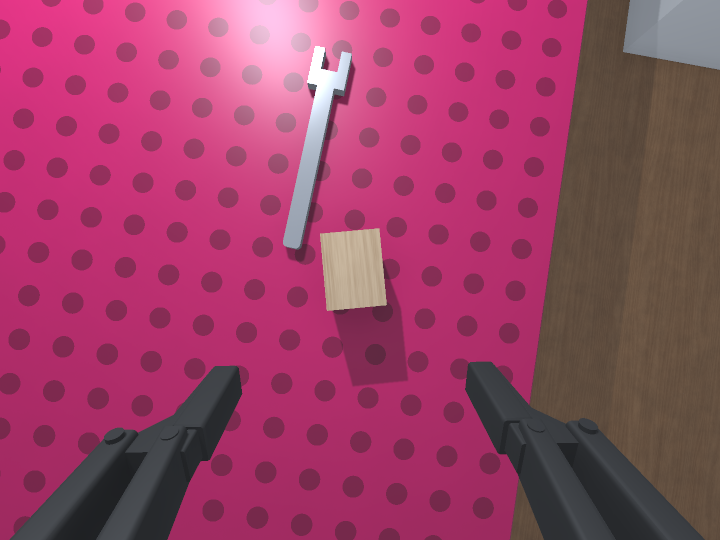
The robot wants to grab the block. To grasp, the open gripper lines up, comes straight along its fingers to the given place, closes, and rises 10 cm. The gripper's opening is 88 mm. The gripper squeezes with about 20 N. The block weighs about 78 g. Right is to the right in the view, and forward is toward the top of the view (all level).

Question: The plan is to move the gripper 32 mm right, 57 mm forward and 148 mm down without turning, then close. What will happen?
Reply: A finger hits the block on the way in.

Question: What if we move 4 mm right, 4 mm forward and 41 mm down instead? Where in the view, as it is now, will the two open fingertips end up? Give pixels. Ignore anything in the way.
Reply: (277, 349) and (446, 346)

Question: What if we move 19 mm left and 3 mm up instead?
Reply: (188, 382) and (419, 378)

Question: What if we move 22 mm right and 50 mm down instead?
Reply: (313, 352) and (473, 350)

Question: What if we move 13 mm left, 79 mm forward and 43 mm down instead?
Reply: (248, 206) and (412, 205)

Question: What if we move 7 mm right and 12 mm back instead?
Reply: (257, 411) and (483, 406)

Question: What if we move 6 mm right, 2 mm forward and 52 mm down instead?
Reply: (285, 348) and (444, 345)

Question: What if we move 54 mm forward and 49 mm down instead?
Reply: (274, 253) and (433, 251)
